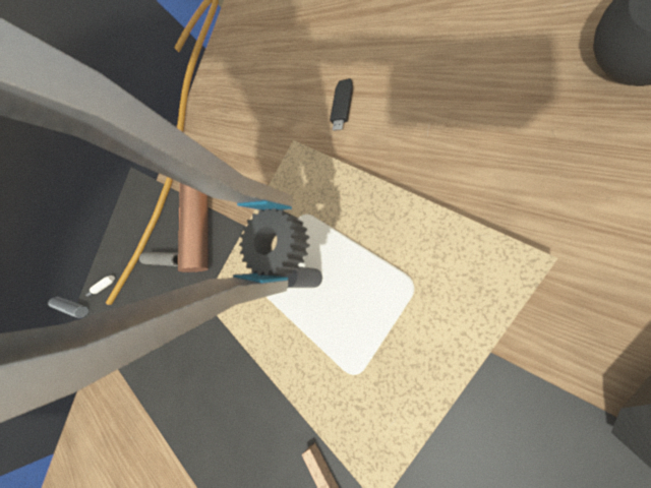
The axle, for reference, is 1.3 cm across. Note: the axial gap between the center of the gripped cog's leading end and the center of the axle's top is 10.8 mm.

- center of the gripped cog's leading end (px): (282, 245)
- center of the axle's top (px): (287, 276)
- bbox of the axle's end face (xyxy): [278, 264, 297, 288]
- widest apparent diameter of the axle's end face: 24 px
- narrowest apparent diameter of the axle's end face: 19 px
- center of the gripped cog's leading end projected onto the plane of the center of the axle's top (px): (294, 248)
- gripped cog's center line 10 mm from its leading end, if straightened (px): (270, 241)
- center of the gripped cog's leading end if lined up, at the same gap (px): (275, 275)

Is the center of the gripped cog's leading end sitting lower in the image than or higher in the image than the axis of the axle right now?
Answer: higher

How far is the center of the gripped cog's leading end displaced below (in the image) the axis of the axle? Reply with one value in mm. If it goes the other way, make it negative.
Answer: -16.1

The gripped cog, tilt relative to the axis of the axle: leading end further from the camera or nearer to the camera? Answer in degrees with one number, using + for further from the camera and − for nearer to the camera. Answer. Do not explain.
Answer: 0

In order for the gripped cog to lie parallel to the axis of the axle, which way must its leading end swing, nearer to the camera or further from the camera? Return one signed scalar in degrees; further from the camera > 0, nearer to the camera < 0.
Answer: 0
